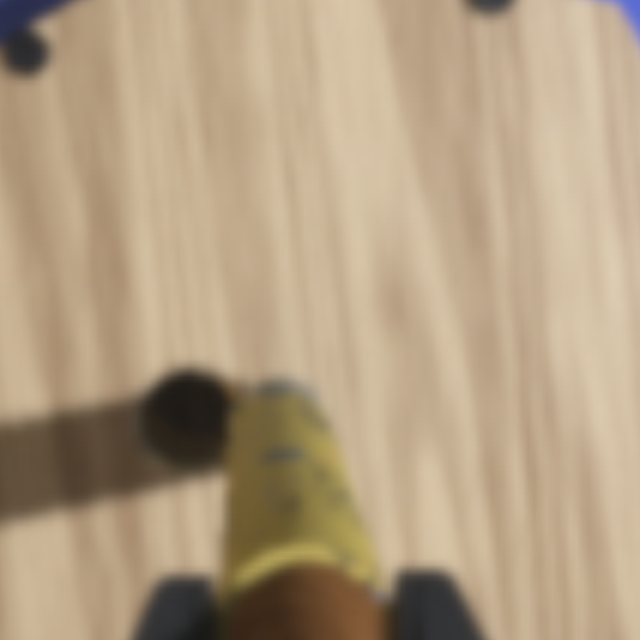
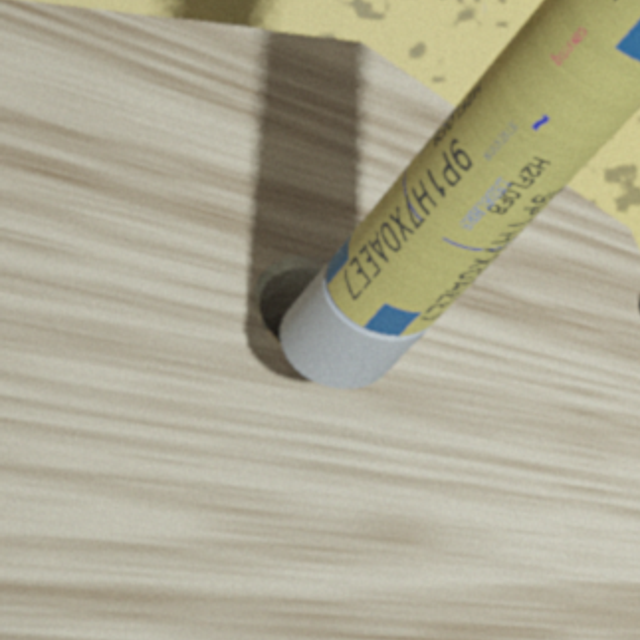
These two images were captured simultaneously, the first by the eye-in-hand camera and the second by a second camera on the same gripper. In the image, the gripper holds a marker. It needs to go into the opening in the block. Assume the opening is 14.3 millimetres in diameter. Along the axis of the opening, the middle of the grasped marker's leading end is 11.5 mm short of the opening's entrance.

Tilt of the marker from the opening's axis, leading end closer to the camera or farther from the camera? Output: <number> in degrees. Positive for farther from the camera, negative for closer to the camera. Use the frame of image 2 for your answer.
1

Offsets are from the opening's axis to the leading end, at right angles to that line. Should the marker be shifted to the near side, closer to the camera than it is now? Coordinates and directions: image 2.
No

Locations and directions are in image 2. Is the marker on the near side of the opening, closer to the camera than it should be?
Yes
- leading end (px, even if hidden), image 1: [279, 426]
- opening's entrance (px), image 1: [187, 419]
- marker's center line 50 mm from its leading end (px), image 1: [286, 486]
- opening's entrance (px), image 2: [320, 306]
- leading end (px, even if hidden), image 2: [336, 343]
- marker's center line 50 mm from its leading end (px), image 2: [541, 113]
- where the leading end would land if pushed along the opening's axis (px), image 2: [298, 387]
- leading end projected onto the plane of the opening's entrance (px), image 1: [279, 415]
